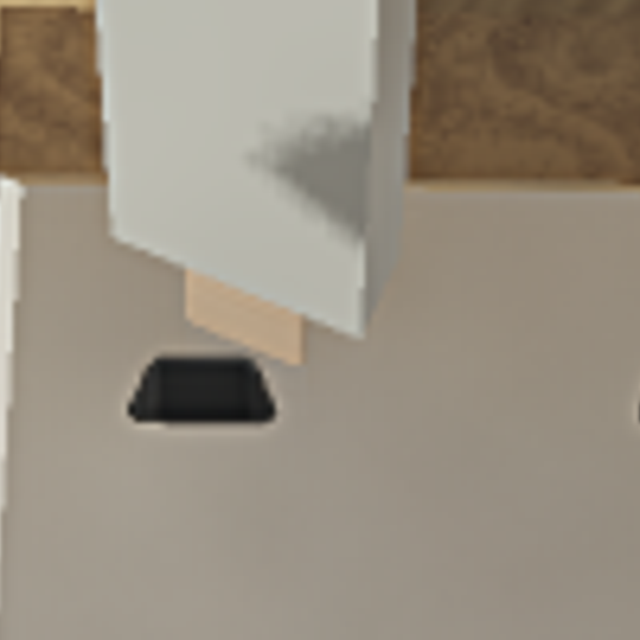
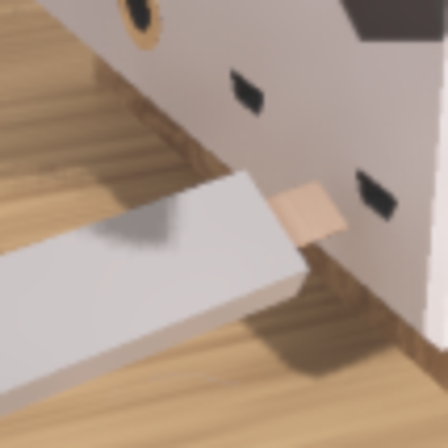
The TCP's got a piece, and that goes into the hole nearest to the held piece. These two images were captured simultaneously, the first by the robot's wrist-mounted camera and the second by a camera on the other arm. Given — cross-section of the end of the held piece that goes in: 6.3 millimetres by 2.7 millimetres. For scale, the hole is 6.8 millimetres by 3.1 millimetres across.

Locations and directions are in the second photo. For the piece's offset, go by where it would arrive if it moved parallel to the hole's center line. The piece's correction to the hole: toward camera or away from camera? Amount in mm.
Toward camera, 3 mm.
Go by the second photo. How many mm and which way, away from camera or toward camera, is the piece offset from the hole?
3 mm away from the camera.
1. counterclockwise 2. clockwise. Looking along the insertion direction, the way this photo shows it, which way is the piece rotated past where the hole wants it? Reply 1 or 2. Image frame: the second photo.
2
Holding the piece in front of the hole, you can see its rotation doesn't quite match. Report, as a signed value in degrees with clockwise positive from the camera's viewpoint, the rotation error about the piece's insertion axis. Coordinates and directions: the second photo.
+24.5 degrees
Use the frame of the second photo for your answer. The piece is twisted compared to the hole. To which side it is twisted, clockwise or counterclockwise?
Clockwise
